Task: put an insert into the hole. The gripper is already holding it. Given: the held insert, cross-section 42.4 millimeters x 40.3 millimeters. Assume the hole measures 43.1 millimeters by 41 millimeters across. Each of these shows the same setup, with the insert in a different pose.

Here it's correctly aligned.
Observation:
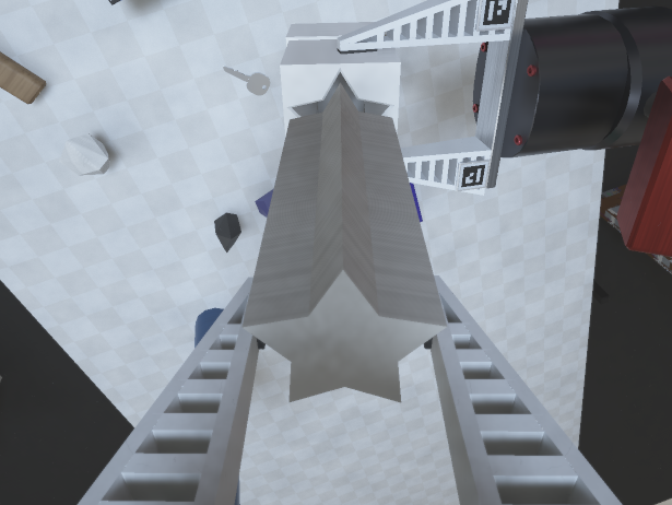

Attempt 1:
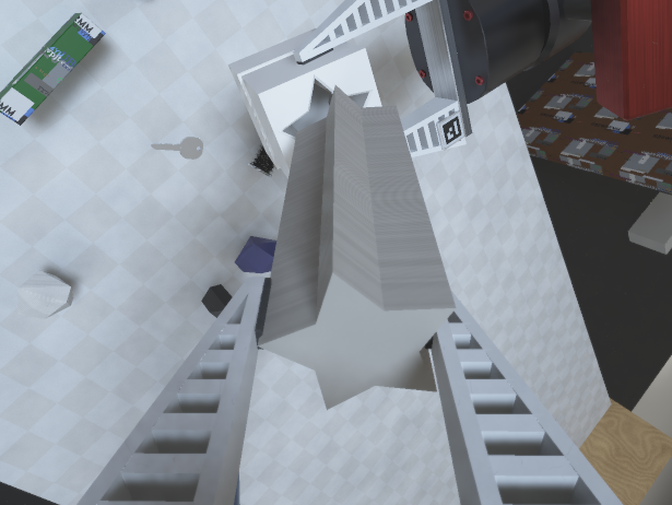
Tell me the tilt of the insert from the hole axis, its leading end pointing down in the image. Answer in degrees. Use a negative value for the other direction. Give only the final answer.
-7
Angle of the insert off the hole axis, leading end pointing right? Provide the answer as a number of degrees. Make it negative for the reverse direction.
20
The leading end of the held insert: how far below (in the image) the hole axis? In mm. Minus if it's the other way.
-0.4
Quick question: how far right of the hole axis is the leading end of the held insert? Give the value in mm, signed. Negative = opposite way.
2.8
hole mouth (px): (331, 125)

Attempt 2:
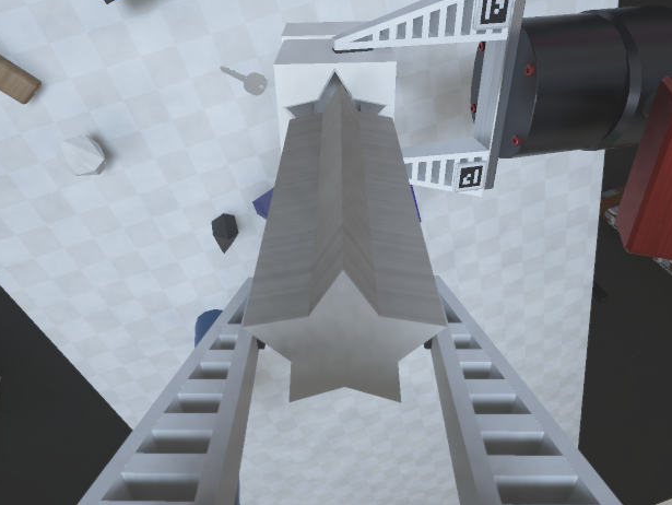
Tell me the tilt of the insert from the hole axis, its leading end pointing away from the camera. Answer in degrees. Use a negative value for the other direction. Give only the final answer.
0
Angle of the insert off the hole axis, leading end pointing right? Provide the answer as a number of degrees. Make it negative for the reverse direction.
0
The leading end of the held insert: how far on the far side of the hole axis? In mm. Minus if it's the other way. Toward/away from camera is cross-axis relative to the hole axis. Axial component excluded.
1.0
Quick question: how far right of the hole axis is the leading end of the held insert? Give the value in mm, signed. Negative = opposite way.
2.2
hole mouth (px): (336, 122)

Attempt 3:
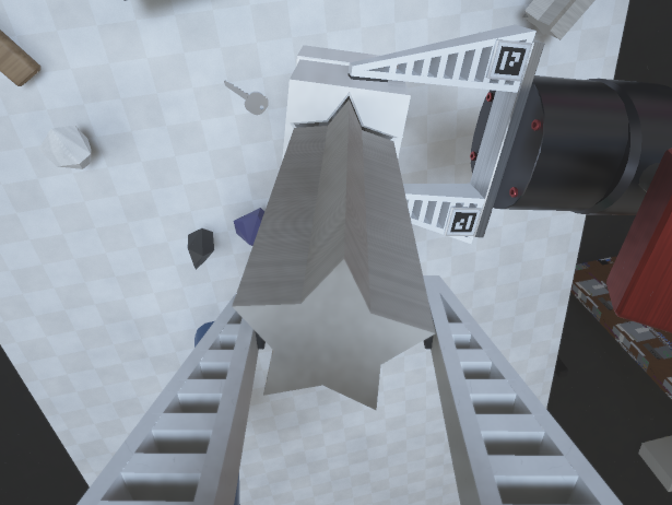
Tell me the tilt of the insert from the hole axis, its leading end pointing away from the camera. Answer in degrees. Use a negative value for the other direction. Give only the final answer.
0
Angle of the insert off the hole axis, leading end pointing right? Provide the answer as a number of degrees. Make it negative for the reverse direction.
0
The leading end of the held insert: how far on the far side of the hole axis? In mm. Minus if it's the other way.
0.0
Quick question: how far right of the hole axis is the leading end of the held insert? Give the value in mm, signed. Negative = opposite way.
0.2
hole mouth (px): (341, 146)

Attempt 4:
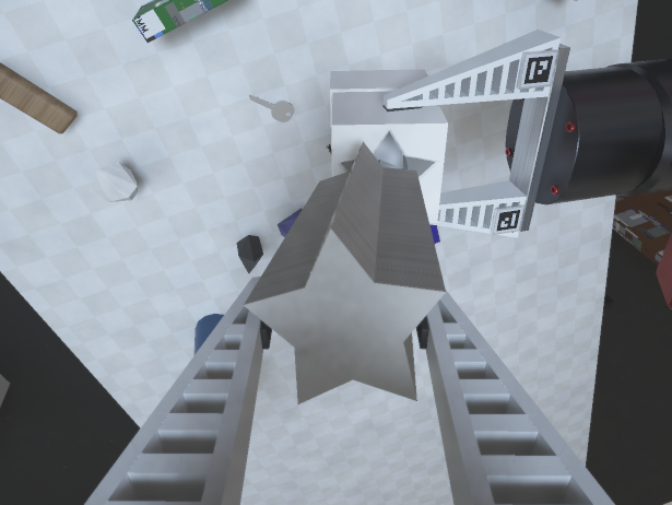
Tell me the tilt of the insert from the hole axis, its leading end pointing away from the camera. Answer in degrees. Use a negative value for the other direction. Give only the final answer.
17
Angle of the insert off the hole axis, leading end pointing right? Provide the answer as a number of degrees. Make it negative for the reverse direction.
4
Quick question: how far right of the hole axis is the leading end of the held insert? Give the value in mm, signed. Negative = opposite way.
-9.0
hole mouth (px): (387, 177)

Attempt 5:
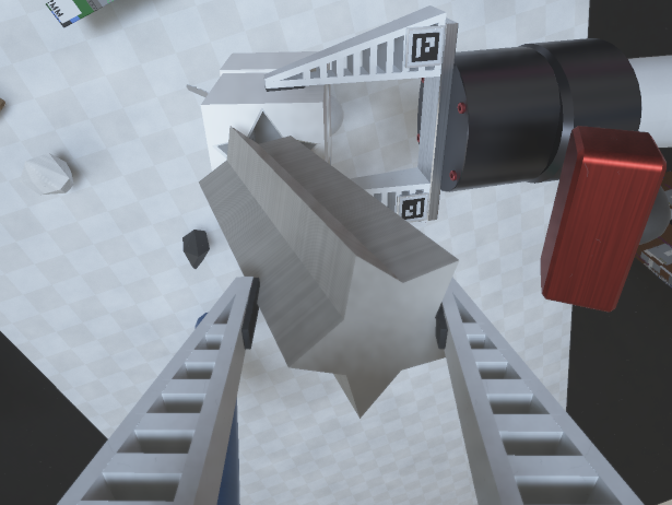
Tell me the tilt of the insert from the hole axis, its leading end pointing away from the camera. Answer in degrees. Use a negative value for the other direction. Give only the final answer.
17
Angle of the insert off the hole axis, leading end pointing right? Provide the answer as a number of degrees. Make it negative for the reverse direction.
-20
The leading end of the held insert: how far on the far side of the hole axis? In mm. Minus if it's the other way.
2.1
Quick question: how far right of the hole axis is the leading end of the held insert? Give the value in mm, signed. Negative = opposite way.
-4.7
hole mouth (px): (267, 160)

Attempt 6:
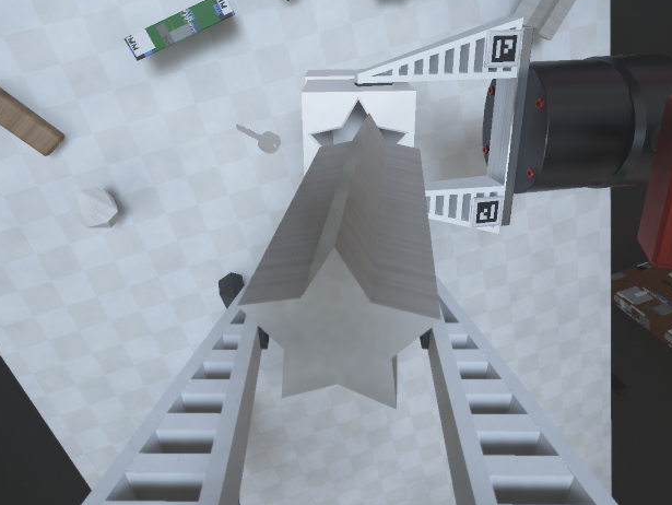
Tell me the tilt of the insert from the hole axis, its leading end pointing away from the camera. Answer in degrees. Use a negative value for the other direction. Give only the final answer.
-1
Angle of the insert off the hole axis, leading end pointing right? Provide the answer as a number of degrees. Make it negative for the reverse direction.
7
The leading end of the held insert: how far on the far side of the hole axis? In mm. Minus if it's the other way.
3.0
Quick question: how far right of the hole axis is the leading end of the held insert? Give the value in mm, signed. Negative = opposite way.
3.5
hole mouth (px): (358, 149)

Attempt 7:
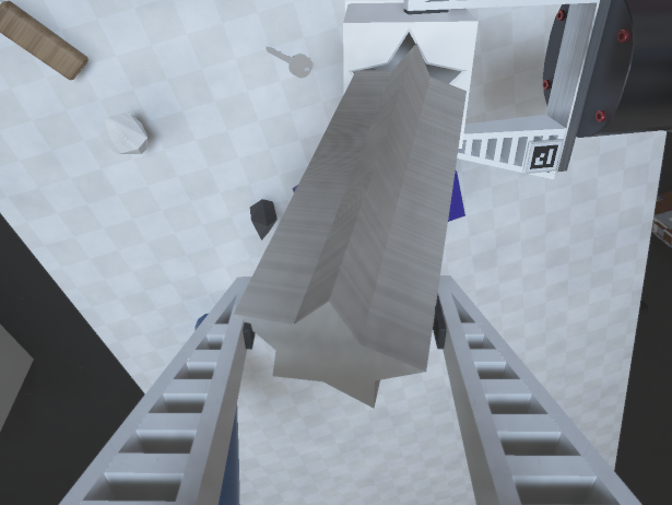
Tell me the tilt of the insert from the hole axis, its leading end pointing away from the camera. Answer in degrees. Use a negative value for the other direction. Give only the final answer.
-9
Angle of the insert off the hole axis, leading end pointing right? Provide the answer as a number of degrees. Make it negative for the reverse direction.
15
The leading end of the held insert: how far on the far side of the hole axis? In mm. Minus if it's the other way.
0.0
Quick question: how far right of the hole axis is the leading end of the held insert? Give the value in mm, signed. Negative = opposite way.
0.0
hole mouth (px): (405, 89)
